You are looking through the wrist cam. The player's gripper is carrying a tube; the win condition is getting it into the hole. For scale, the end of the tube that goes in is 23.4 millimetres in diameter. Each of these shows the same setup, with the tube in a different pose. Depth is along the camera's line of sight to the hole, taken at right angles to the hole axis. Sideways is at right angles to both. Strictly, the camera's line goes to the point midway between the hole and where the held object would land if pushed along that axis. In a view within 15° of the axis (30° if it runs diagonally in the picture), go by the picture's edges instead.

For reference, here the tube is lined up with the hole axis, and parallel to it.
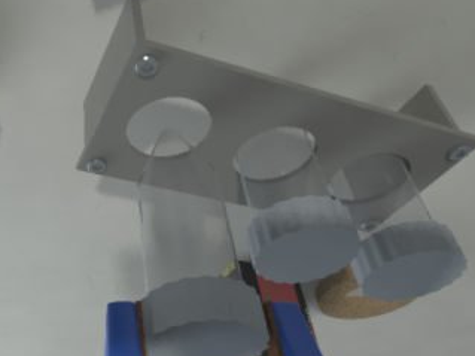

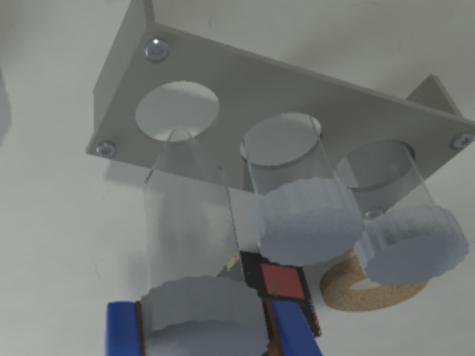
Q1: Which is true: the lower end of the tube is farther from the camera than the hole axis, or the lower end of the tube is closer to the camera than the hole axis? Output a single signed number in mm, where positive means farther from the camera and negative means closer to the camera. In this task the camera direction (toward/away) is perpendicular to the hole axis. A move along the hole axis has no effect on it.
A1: 1
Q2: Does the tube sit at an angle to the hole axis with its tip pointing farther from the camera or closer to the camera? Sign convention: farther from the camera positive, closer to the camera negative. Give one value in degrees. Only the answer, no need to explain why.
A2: 1
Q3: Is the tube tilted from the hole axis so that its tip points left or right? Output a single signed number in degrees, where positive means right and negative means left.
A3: 2
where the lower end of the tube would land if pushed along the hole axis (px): (176, 117)

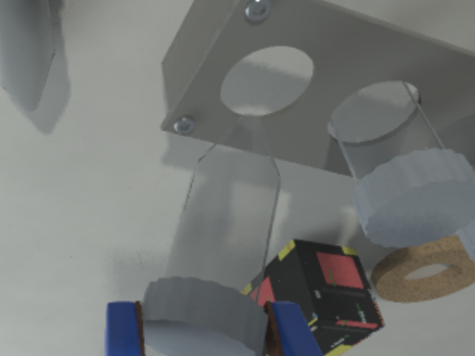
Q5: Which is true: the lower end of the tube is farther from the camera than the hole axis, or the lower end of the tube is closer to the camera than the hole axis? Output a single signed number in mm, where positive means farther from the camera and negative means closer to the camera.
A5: 3
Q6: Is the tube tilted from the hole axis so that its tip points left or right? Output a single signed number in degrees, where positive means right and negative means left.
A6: 21
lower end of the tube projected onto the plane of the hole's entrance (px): (245, 103)

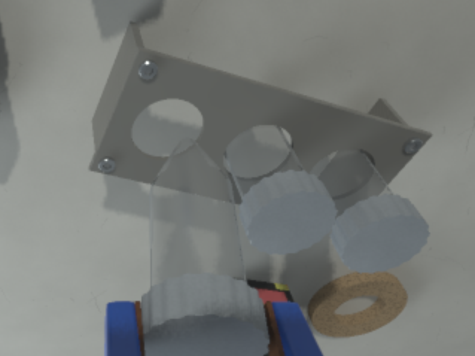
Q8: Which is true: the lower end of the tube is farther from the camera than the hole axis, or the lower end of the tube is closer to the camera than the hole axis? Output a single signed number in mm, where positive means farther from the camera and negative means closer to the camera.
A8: -12
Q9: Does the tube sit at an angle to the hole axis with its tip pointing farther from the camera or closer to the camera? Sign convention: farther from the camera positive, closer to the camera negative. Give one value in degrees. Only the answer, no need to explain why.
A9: -3
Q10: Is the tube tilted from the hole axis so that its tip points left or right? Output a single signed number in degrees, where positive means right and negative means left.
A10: 8
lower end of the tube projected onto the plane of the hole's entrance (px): (172, 100)
